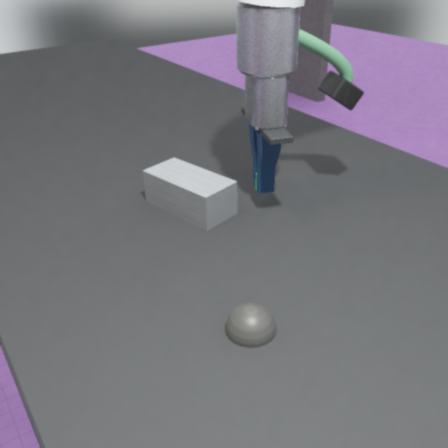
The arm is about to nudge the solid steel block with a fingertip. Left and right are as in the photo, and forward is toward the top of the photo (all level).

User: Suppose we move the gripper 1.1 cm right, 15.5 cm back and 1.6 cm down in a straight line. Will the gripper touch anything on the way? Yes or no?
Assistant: No
